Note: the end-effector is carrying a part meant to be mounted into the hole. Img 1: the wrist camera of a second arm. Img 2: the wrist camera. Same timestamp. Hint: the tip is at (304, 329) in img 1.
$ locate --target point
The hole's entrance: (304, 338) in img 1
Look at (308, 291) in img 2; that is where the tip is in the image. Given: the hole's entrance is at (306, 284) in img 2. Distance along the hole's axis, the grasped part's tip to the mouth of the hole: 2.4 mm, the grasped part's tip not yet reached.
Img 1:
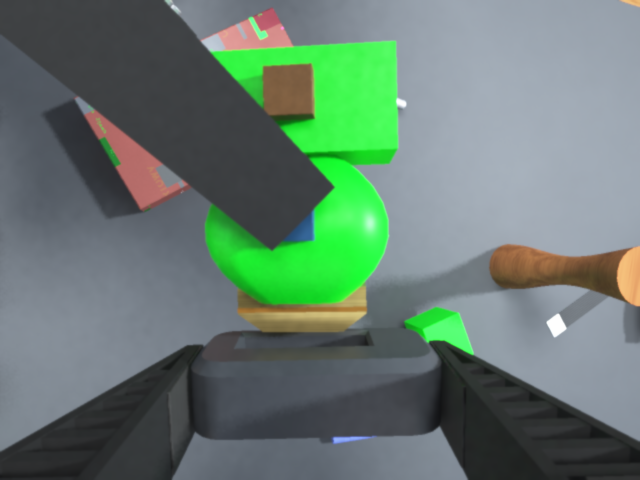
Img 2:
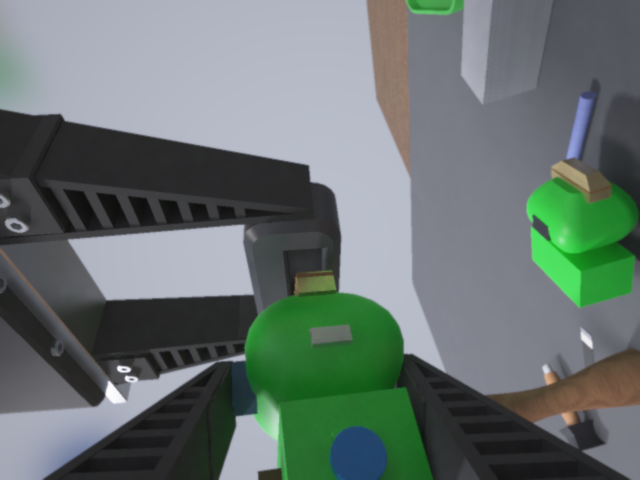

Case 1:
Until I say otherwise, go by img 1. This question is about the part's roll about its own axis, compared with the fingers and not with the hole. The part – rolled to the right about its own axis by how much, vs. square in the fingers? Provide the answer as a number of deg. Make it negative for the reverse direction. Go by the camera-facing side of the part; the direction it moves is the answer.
-5
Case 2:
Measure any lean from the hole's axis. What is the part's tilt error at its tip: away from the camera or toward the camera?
The tip is off by 4° toward the camera.
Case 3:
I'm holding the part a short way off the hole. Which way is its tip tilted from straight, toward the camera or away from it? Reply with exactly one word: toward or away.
toward
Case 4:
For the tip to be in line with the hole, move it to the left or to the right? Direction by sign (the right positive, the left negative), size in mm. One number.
0
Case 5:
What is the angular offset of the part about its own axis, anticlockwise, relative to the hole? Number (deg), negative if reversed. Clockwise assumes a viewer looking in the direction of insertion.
-5
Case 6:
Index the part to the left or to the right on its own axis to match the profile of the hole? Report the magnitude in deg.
right, 5 degrees
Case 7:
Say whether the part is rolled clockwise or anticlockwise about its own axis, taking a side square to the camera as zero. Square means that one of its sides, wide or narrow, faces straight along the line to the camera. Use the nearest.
clockwise
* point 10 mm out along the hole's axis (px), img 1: (303, 298)
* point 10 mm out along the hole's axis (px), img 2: (309, 314)
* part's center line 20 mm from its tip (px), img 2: (318, 354)
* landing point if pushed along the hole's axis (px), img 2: (307, 284)
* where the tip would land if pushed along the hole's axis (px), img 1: (304, 338)
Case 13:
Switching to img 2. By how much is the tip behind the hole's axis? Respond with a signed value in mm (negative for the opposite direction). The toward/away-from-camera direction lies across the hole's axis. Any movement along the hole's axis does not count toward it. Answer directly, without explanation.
0
